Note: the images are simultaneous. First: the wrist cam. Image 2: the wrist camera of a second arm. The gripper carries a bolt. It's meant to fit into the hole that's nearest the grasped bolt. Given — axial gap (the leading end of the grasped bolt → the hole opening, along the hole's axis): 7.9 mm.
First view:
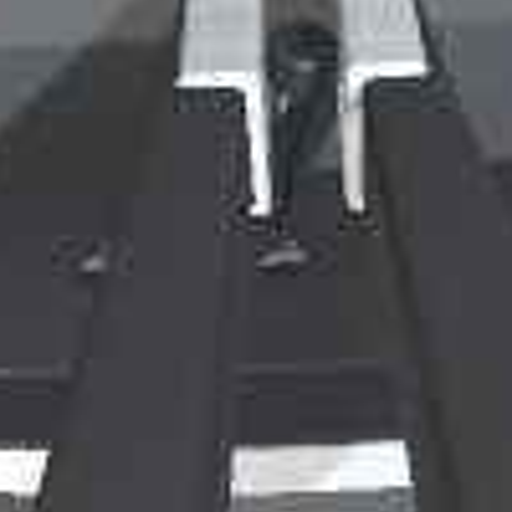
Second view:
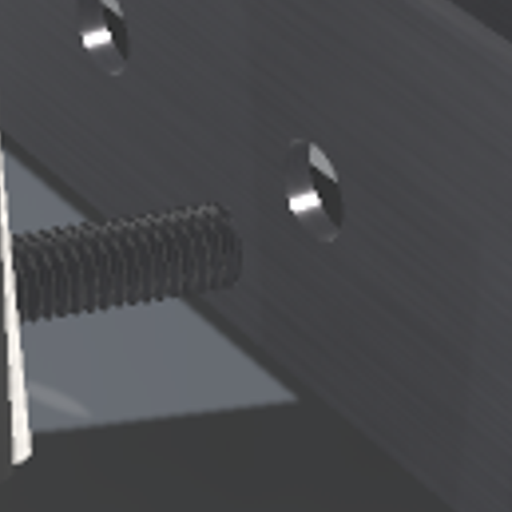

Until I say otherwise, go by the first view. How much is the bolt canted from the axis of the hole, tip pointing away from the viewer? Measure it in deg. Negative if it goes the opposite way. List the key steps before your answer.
If it were straight, the bolt would be seen about 43° from end-on
It's seen about 41° from end-on
Its back end leans 43 - 41 = 2° toward the viewer, so its tip points away from the viewer
Final answer: 2
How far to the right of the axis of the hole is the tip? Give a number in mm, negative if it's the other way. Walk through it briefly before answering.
Tip at (270, 219), hole at (283, 259)
Gap along the axis ≈ 7.9 mm
Pushed straight in, it lands at (273, 255)
Its miss has a component of 10.3 px to the left
Scale that way ≈ 6.85 px/mm
Offset = 10.3 / 6.85 = 1.5 mm
Final answer: -1.5
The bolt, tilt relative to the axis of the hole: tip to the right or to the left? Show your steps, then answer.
Tip at (270, 219)
30 mm back along its center line: (300, 63)
If it were straight, that would be at (256, 55)
The difference has a component of 43.1 px to the right
At about 8.04 px/mm, that's 43.1 / 8.04 = 5.4 mm
Its back end leans asin(5.4 / 30) = 10° that way, so its tip points to the left
Final answer: Left
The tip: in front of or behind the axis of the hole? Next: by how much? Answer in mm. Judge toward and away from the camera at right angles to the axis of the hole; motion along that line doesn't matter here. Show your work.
The first view: tip at (270, 219), hole at (283, 259)
The second view: tip at (225, 244), hole at (312, 190)
Let g be the gap along the axis, d the offset away from the first view's camera, and s the offset to the right in the first view
s ≈ -1.5 mm
In the first view it looks 5.9 mm out along the axis: 0.66 g + 0.76 d + 0.01 s = 5.9
In the second view it looks 1.6 mm across the axis (down is positive): 0.84 d - 0.55 s = 1.6
Solving: g = 7.9 mm, d = 0.9 mm
Final answer: 0.9 mm behind
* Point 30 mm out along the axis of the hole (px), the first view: (272, 107)
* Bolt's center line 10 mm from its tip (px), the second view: (81, 268)
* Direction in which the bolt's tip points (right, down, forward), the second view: [0.88, -0.18, 0.44]
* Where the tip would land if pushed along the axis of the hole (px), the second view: (325, 211)
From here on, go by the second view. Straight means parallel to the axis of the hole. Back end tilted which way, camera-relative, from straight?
Away from the camera.
